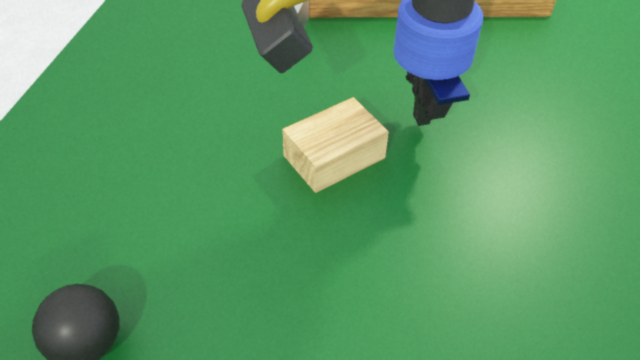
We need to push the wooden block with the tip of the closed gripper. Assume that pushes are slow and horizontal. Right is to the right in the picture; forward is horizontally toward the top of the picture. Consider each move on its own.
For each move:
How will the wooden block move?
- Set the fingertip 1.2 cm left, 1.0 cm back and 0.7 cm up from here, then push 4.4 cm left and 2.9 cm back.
It slides, and turns clockwise by about 20° (seen from above).
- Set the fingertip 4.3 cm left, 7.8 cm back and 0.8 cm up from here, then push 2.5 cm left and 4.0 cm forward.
It slides along with almost no turn.
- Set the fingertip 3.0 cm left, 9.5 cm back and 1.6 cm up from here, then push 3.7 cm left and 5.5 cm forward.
It slides along with almost no turn.
